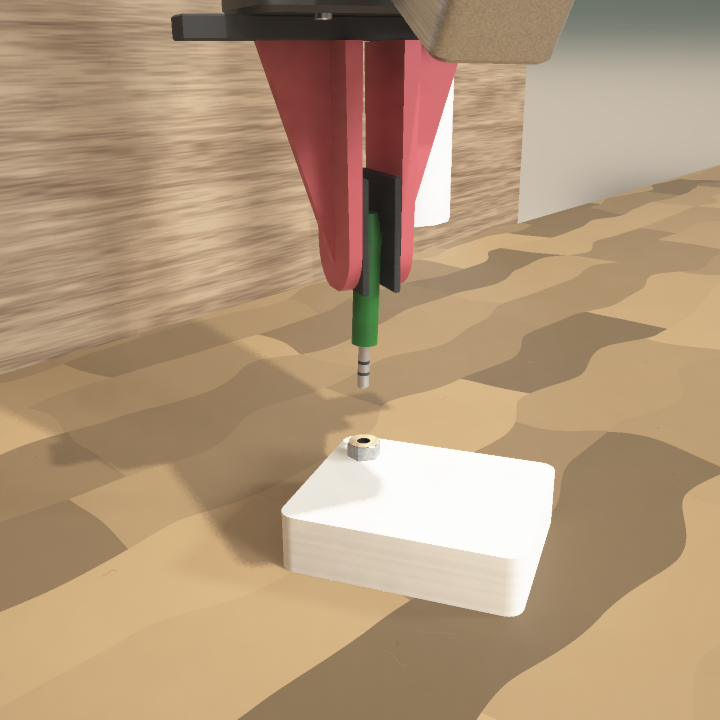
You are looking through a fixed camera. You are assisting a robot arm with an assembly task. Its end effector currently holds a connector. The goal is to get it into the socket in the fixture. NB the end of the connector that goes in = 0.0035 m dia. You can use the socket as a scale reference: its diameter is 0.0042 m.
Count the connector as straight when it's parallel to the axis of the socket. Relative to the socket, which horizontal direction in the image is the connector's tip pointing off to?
Left
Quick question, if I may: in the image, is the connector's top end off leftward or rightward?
It is off 2° rightward.
